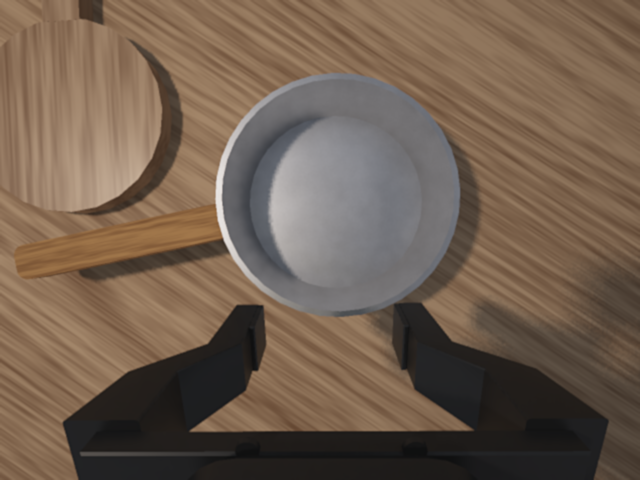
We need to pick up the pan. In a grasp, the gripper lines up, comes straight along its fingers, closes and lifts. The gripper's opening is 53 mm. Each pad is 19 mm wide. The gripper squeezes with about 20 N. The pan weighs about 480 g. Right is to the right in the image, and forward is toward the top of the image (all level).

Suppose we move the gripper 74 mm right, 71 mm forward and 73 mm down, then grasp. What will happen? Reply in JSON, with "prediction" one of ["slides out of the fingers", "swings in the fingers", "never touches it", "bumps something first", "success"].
{"prediction": "swings in the fingers"}

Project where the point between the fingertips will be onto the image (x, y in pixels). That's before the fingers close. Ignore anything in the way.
[444, 183]

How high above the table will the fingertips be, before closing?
25 mm
